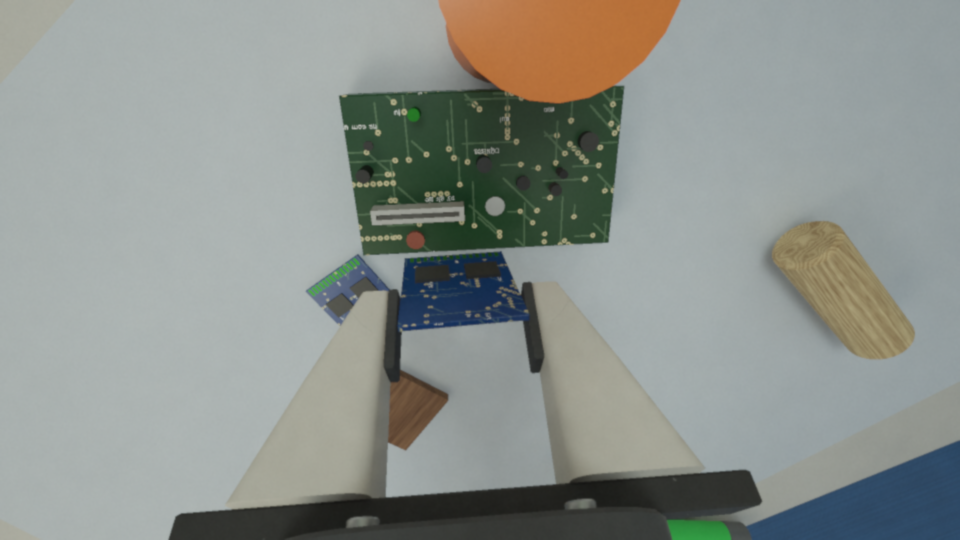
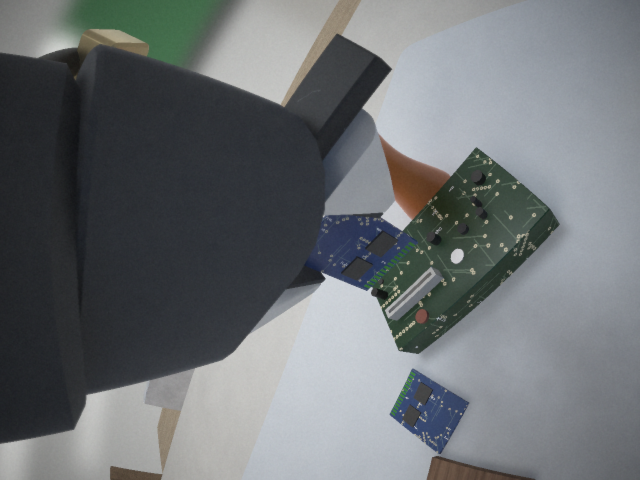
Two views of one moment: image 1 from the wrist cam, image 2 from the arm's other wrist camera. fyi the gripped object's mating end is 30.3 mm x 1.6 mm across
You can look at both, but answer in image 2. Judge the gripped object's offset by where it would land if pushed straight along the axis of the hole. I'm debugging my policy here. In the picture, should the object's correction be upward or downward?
Downward

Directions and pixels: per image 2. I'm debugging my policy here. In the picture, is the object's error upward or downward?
Upward

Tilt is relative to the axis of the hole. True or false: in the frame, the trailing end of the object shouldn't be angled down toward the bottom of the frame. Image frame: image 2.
False

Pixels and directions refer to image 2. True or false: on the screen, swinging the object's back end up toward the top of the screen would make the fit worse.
True

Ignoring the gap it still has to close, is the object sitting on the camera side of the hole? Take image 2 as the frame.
Yes

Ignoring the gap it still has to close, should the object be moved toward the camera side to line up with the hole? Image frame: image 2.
No

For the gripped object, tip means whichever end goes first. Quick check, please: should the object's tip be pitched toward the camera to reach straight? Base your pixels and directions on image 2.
Yes

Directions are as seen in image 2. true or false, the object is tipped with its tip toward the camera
false

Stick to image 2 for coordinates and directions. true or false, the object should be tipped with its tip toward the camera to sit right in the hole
true
